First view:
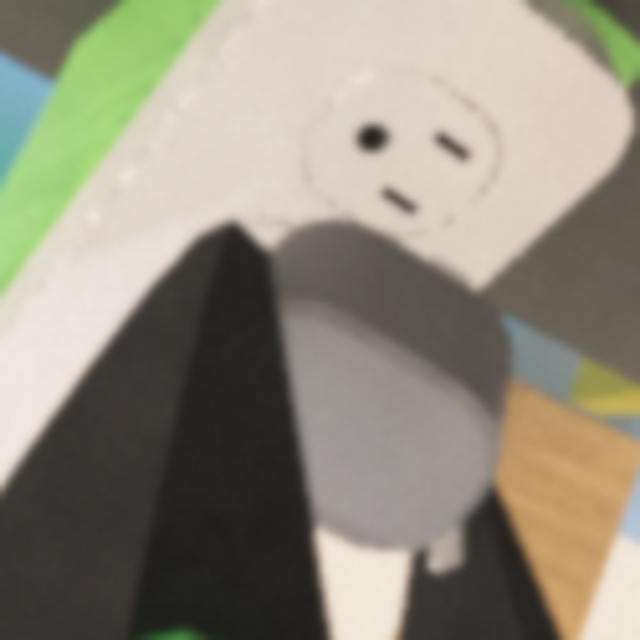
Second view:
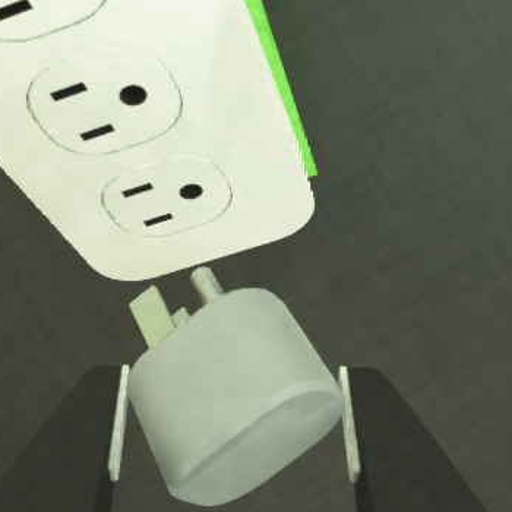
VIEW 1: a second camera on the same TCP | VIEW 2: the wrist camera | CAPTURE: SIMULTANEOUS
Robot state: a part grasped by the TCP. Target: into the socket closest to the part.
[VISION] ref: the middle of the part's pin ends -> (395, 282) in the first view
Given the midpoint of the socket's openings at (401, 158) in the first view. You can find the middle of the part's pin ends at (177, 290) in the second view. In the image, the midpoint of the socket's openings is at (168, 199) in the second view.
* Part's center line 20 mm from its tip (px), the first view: (368, 354)
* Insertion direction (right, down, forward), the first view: [-0.05, -0.68, 0.73]
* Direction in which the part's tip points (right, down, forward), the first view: [0.19, -0.50, 0.85]
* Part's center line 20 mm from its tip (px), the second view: (218, 366)
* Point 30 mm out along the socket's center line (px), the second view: (180, 308)
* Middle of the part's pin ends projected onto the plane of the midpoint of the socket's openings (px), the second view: (165, 189)
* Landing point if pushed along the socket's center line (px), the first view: (382, 170)
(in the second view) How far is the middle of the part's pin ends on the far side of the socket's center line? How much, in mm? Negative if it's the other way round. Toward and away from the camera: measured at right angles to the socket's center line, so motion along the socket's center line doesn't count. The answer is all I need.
-4
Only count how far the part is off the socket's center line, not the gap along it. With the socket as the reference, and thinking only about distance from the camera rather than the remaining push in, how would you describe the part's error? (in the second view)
Closer to the camera than the target
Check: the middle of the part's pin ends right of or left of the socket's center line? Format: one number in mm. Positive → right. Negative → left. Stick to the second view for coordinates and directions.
0
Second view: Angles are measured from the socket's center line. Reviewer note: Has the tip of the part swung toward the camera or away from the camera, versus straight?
The tip has swung 5° away from the camera.
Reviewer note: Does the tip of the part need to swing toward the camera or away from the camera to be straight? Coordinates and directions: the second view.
The tip needs to swing 5° toward the camera.
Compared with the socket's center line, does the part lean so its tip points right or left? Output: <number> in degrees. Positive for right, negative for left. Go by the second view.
-18
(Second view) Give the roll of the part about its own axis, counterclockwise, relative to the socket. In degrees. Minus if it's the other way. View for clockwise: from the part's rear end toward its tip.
10
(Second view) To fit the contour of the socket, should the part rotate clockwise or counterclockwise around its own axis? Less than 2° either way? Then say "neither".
Clockwise
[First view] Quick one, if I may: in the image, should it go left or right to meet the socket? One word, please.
right
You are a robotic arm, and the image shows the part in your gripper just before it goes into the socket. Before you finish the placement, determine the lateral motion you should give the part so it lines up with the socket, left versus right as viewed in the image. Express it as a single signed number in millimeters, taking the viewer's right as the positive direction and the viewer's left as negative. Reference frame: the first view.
+3 mm
